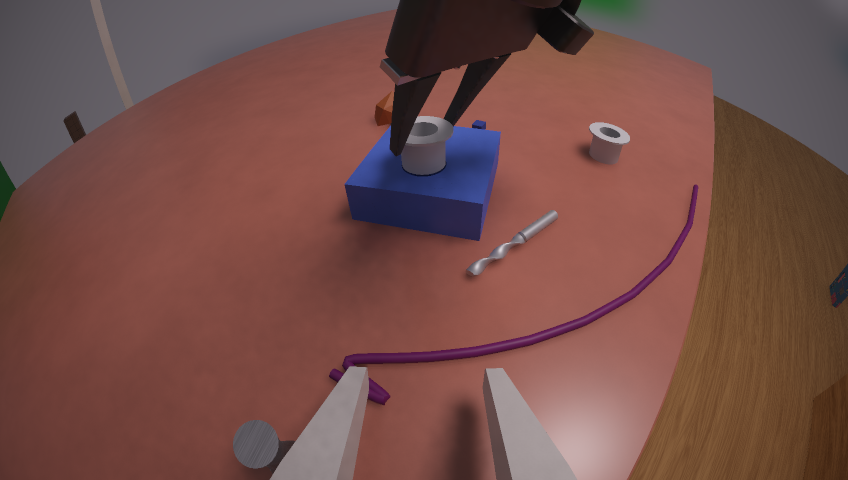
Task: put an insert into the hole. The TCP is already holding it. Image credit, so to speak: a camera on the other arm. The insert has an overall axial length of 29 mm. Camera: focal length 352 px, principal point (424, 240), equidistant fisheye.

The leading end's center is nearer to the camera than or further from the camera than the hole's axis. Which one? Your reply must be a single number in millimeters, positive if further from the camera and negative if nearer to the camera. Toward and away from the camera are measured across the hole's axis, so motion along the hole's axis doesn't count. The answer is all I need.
-0.1
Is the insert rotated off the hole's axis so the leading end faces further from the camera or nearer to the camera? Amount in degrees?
0°
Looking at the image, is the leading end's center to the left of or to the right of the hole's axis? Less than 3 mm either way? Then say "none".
none
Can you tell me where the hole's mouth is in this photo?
(424, 163)
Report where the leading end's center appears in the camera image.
(423, 162)
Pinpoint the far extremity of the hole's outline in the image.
(423, 152)
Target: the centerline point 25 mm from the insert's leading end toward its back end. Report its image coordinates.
(422, 134)
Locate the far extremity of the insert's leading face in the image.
(423, 151)
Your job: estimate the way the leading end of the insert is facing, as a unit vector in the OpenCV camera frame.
[0.04, 0.71, 0.70]
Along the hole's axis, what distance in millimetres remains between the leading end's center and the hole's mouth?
1.3 mm
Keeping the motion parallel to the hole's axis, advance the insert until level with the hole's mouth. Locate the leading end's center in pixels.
(423, 164)
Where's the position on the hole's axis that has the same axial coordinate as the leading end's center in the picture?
(424, 162)
